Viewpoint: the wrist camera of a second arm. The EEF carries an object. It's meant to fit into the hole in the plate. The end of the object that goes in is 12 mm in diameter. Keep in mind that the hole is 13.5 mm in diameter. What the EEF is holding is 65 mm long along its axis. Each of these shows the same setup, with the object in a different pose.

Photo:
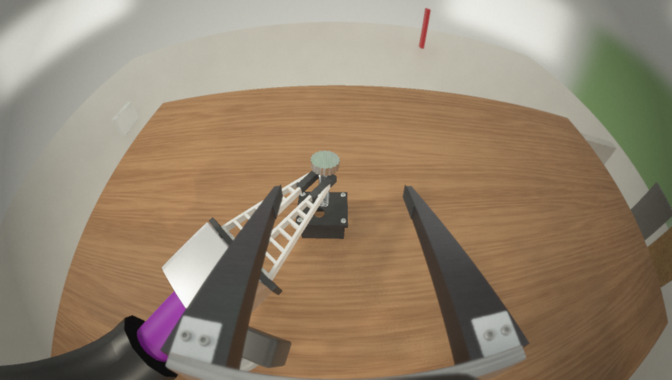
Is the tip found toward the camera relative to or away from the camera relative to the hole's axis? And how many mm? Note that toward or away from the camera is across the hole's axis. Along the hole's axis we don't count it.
Away, 2.1 mm
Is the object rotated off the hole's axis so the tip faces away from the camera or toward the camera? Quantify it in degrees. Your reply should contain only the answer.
Toward, 6.0 degrees
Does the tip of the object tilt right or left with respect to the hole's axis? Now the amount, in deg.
Left, 3.6 degrees

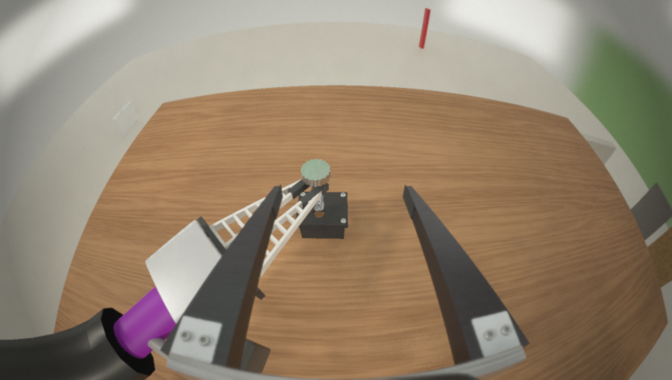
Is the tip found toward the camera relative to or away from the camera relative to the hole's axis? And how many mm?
0.0 mm
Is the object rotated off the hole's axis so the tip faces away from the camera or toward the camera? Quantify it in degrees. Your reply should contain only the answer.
0.0 degrees
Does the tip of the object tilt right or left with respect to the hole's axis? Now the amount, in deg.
0.0 degrees

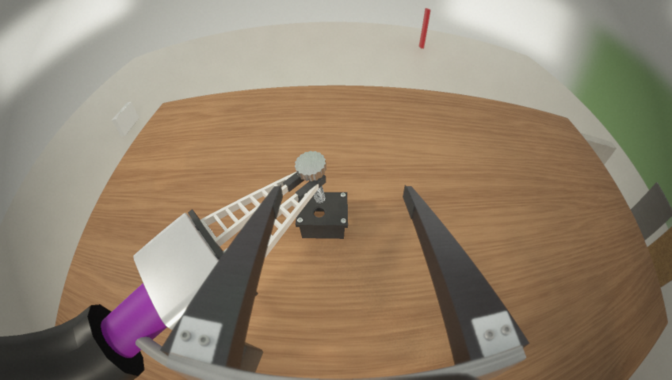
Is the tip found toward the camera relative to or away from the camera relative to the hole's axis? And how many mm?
Away, 2.0 mm
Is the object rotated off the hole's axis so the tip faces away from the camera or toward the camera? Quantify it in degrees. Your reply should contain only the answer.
Away, 5.0 degrees
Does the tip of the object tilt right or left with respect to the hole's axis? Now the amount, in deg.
Right, 6.0 degrees

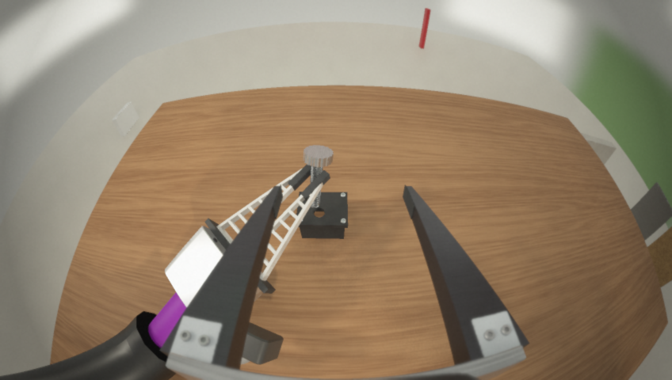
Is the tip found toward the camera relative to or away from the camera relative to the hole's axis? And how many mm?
Toward, 6.5 mm
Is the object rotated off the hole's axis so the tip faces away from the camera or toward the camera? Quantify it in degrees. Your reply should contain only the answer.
Toward, 15.4 degrees
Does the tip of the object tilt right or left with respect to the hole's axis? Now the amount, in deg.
Left, 8.3 degrees
